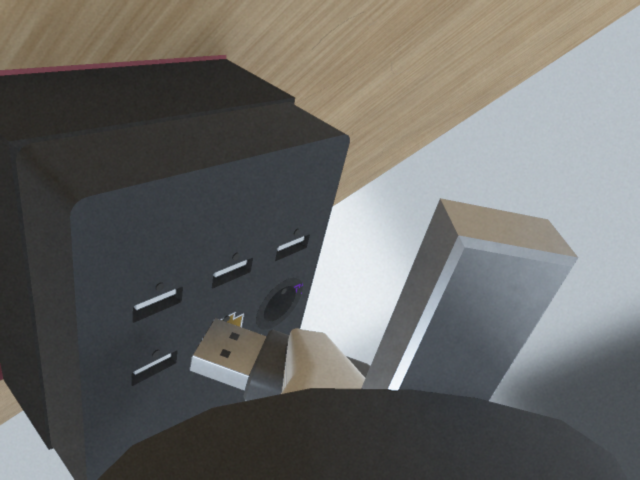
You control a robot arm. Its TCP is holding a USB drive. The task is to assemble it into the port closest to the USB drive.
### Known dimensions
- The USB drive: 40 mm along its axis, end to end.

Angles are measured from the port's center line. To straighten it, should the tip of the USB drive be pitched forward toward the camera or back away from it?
The tip should be pitched back away from the camera.

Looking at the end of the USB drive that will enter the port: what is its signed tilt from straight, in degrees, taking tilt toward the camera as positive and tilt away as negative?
20°

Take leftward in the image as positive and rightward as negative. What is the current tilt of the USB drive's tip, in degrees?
24°

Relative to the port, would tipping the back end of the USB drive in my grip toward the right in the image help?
No

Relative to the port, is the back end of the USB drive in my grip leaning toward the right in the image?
Yes

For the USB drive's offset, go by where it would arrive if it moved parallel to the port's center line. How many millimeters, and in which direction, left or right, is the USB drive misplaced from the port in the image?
0.9 mm, right

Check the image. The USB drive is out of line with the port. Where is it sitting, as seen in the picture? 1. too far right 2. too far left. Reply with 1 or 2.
1
